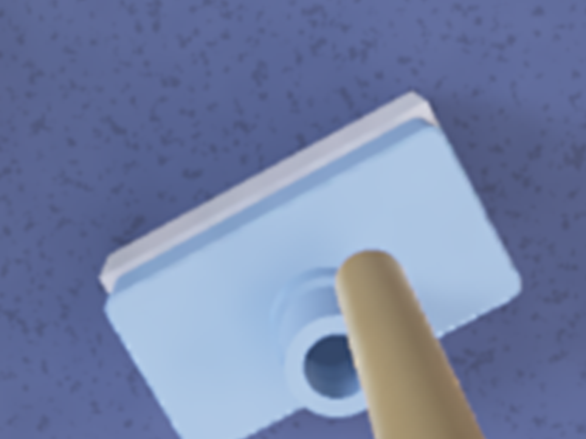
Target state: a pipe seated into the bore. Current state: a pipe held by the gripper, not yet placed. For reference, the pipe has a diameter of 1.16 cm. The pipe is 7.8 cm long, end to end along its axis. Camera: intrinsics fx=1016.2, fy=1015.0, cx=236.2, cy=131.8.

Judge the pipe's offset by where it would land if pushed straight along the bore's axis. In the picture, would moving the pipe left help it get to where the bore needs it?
Yes
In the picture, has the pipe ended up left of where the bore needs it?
No
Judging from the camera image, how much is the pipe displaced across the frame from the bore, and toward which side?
10 mm toward the right
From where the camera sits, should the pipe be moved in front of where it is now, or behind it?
behind
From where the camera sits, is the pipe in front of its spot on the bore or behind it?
in front
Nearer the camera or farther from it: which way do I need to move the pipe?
Farther from it.
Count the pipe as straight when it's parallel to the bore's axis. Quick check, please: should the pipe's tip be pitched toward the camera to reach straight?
No
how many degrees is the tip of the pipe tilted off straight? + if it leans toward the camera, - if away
+2.7°
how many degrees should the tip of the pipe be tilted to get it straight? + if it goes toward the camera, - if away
-2.7°
